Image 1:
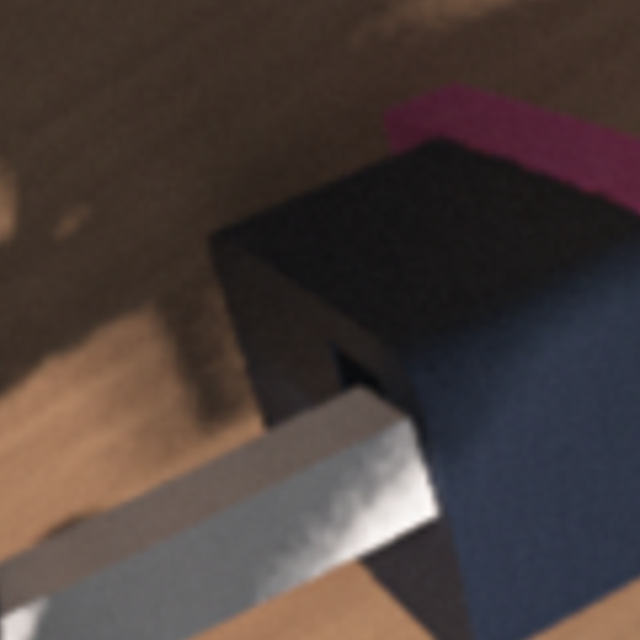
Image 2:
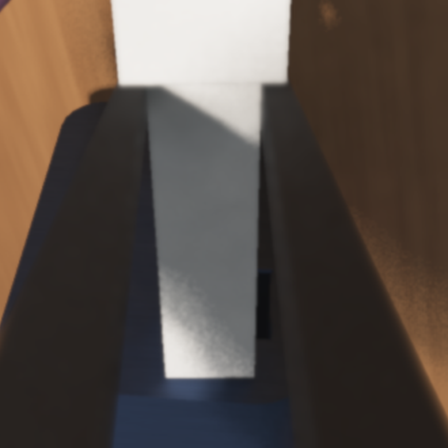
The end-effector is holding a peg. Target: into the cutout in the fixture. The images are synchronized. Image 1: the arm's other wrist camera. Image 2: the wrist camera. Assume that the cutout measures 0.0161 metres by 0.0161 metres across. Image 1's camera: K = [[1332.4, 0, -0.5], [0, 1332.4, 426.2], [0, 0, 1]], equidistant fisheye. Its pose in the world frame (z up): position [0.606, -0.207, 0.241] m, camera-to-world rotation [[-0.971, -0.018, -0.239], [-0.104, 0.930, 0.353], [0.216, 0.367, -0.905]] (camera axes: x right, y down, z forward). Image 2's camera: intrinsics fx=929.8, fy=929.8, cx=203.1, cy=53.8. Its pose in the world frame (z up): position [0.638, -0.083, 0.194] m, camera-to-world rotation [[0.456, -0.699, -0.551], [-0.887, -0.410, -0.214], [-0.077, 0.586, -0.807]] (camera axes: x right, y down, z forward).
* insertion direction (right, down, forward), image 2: [-0.01, 0.81, 0.59]
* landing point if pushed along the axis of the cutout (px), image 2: (209, 341)
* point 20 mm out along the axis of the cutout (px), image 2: (231, 229)
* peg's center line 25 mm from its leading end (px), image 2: (207, 250)
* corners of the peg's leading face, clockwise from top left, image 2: (168, 306), (250, 305), (253, 376), (166, 377)
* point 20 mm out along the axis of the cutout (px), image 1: (248, 460)
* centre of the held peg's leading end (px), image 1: (397, 448)
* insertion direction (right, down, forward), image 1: [0.91, -0.40, 0.05]
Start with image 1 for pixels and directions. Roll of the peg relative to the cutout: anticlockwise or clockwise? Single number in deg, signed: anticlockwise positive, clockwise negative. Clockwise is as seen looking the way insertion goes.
4.4
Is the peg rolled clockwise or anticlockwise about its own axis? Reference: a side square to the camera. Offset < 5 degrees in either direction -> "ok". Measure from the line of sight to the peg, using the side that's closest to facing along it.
clockwise
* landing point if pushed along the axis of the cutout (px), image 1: (399, 447)
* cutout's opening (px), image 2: (229, 300)
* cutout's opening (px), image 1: (364, 405)
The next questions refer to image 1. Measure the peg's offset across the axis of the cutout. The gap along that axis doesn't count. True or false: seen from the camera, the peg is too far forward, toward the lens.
True
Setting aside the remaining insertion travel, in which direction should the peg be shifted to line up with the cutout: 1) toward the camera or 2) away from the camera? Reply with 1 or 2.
2
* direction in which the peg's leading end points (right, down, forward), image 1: [0.90, -0.43, 0.05]
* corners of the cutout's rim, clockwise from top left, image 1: (329, 342), (377, 378), (400, 471), (353, 430)
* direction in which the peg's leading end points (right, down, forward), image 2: [0.02, 0.80, 0.59]
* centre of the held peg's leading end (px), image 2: (209, 340)
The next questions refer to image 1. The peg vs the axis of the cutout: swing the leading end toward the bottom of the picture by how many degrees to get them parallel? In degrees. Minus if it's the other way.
1.4
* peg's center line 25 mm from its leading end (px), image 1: (247, 524)
